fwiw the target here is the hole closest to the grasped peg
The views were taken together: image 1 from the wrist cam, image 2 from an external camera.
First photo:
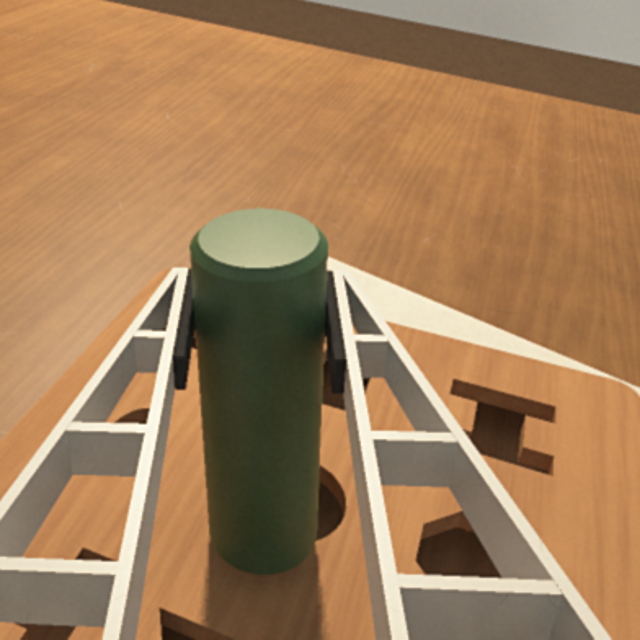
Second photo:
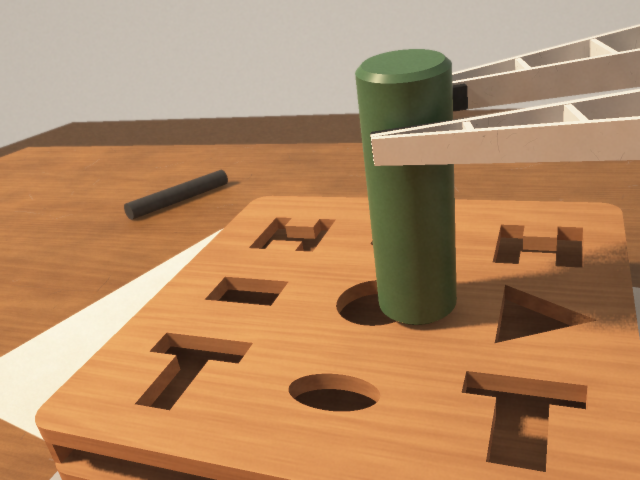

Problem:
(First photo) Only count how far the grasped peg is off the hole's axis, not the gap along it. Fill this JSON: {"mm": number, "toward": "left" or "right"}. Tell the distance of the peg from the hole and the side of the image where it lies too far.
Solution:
{"mm": 6.6, "toward": "left"}

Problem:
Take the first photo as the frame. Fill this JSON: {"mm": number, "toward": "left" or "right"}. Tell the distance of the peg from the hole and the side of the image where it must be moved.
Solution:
{"mm": 6.6, "toward": "right"}

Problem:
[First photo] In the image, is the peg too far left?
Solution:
Yes

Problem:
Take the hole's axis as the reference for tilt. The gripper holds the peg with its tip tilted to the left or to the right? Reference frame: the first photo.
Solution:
The tip is tilted to the right.

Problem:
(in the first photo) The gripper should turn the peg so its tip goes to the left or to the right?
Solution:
So the tip goes to the left.

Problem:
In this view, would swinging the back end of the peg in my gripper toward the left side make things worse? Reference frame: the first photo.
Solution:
Yes

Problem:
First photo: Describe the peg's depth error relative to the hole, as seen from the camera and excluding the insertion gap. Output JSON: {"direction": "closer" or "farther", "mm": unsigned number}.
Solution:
{"direction": "closer", "mm": 16.2}

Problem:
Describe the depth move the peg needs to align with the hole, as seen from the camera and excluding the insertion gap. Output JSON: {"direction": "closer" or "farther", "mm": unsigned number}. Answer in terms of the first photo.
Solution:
{"direction": "farther", "mm": 16.2}
